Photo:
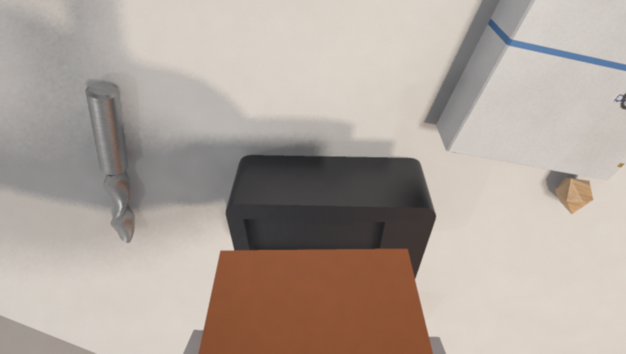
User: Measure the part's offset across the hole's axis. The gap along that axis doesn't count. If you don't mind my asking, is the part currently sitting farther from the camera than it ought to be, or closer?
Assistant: closer
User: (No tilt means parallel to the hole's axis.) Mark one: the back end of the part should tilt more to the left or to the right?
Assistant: left
